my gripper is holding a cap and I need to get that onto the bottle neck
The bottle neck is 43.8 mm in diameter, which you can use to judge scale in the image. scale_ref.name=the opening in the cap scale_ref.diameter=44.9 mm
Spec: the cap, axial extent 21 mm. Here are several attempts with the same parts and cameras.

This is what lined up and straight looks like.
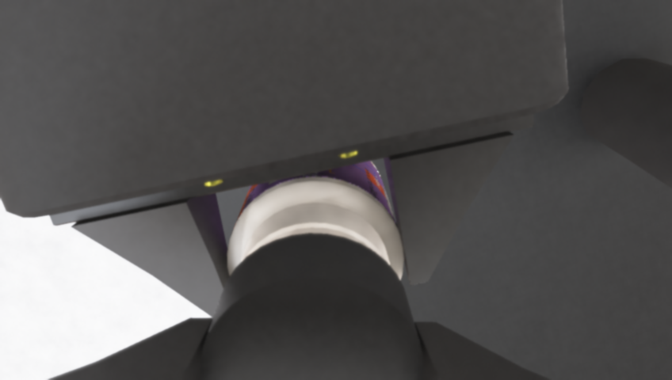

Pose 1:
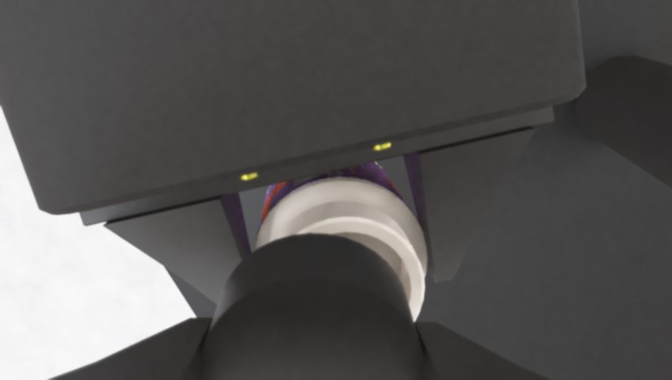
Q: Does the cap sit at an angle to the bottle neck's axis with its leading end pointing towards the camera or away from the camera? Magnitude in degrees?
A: 4.2 deg towards
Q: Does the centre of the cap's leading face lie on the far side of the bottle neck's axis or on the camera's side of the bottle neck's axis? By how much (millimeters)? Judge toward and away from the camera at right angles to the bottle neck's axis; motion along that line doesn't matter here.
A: 0.5 mm to the far side
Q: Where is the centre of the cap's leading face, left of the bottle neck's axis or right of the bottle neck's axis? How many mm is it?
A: 9.1 mm left

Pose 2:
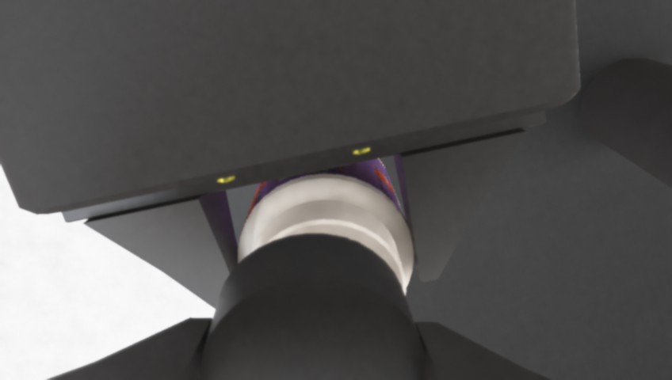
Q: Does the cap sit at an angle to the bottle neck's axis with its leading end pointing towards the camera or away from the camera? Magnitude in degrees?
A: 0.2 deg towards
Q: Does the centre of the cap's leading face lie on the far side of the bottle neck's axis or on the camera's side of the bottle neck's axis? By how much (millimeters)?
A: 0.8 mm to the far side
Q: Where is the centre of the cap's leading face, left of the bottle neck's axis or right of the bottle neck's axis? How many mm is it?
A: 3.6 mm left

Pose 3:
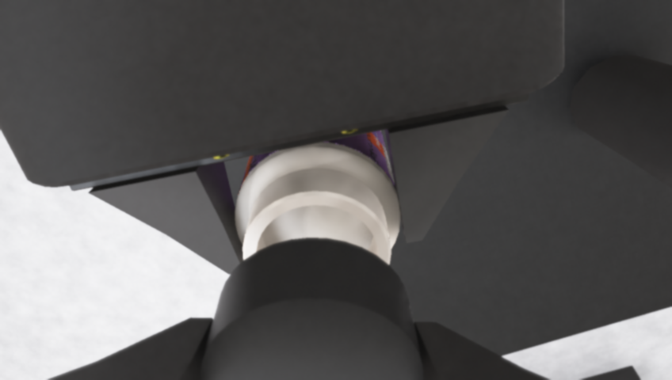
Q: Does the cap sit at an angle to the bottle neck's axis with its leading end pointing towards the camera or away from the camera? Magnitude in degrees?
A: 0.0 deg
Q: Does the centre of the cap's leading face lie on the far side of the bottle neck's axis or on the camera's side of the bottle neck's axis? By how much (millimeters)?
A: 0.0 mm
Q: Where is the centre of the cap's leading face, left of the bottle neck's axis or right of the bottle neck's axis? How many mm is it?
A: 0.3 mm left

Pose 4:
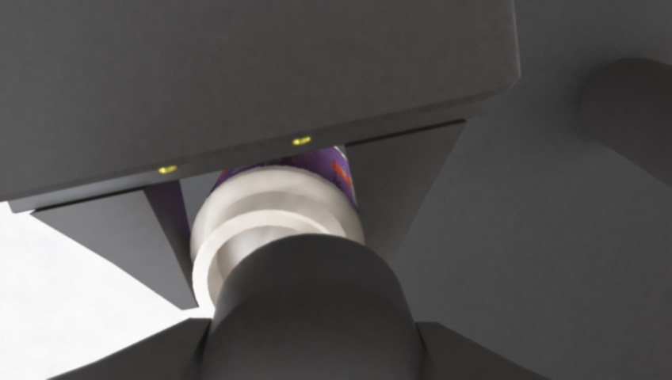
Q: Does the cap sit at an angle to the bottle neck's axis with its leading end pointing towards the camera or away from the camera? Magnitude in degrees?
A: 0.4 deg towards
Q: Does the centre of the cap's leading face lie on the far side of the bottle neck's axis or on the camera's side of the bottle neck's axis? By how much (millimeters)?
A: 1.4 mm to the far side
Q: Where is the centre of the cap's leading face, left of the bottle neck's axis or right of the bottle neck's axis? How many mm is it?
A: 11.0 mm right

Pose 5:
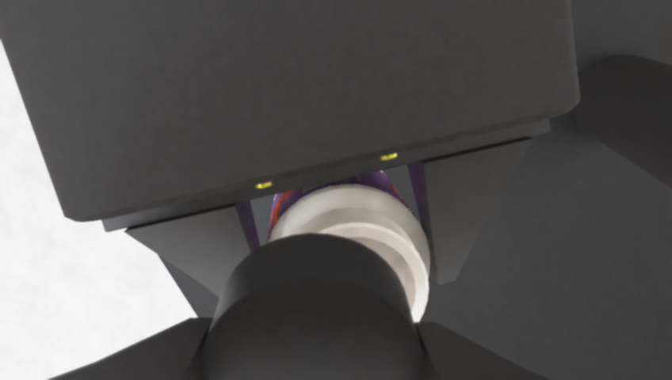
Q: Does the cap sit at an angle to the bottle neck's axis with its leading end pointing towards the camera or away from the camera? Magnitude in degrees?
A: 4.2 deg towards
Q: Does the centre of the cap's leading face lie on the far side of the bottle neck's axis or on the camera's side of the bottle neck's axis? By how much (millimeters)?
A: 4.2 mm to the camera's side
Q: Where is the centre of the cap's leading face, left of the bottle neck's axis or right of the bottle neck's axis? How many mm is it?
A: 11.7 mm left

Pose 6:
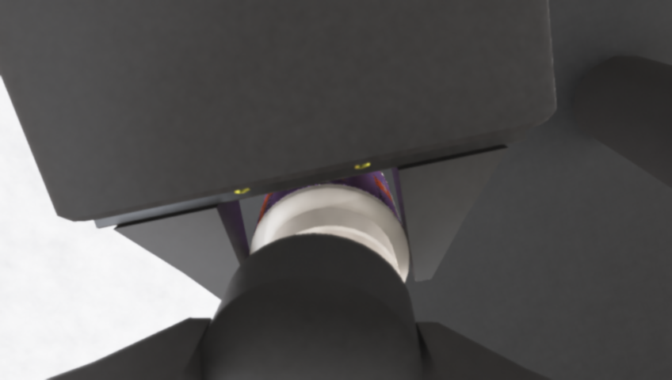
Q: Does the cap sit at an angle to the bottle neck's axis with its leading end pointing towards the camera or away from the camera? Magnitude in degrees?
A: 0.1 deg away
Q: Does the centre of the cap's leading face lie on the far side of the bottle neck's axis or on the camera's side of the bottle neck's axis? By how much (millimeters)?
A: 7.3 mm to the camera's side
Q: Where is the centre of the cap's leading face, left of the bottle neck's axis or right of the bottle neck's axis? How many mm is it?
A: 3.5 mm left
